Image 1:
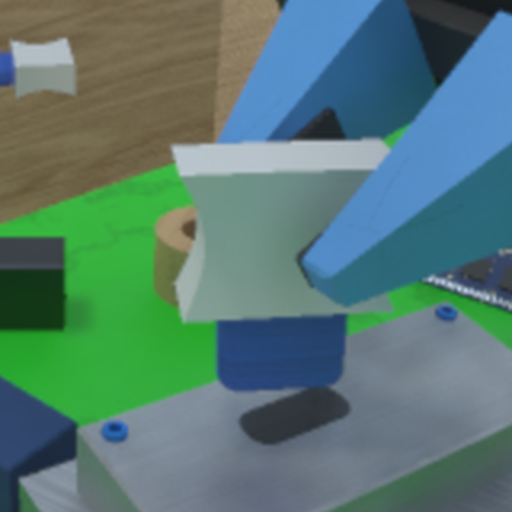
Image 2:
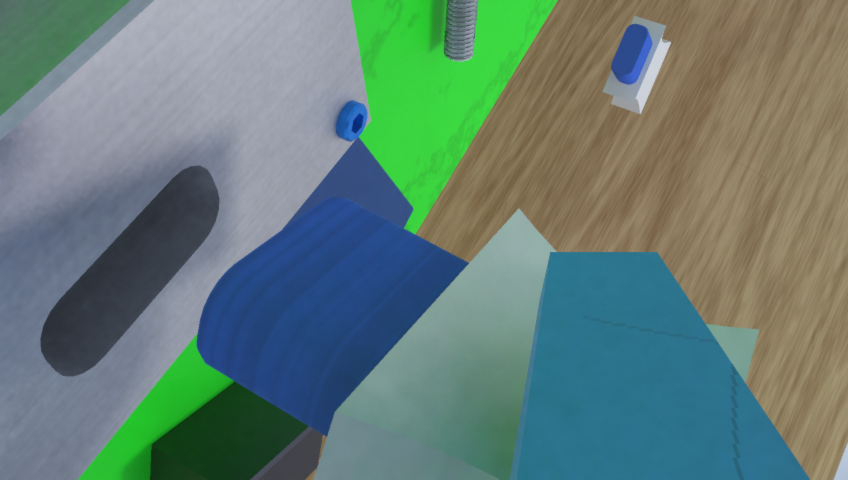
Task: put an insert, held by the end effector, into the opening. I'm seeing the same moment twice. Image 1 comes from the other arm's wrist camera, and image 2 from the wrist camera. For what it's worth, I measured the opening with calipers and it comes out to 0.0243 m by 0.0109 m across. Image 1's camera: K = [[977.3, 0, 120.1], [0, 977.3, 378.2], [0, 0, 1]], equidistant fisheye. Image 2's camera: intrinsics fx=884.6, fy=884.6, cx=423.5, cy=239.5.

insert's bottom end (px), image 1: [279, 375]
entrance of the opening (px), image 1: [295, 414]
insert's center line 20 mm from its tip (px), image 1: [283, 279]
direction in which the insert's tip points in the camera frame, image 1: [0.05, 0.85, 0.52]
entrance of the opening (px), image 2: [138, 268]
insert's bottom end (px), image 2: [273, 270]
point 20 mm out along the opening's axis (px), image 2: [302, 354]
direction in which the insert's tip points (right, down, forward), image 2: [-0.86, -0.46, 0.23]
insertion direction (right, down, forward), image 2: [-0.86, -0.38, 0.34]
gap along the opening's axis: 12.2 mm
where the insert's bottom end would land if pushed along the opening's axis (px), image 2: [177, 223]
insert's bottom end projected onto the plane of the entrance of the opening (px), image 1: [271, 424]

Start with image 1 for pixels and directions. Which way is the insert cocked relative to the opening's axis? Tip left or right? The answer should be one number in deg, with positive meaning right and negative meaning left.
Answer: 5

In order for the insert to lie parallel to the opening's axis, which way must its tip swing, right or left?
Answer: left

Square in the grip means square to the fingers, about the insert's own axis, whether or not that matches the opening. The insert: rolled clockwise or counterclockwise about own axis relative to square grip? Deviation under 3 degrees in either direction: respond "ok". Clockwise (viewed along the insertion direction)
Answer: clockwise

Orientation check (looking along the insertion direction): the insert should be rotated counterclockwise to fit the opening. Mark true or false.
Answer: True

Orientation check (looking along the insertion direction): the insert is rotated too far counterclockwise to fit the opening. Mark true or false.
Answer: False

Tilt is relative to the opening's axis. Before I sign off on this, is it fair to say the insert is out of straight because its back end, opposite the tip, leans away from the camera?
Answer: Yes

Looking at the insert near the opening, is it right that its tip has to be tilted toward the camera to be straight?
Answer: No

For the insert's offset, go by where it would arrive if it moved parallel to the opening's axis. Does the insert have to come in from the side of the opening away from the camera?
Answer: No

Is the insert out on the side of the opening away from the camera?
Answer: No

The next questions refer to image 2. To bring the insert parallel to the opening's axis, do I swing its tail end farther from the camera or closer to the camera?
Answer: closer

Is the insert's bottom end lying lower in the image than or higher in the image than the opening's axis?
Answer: higher

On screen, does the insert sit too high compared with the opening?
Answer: Yes
